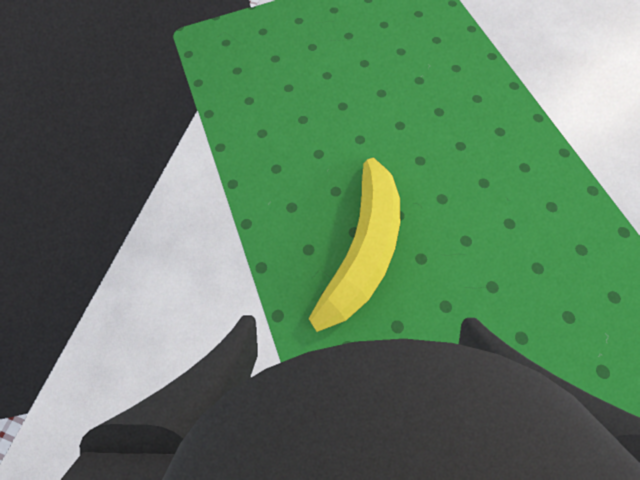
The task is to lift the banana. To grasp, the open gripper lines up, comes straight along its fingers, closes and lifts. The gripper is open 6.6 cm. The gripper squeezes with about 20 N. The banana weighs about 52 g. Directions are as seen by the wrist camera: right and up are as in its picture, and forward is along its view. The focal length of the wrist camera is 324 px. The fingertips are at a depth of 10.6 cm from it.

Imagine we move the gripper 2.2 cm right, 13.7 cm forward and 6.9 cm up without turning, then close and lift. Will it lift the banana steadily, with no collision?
Yes.
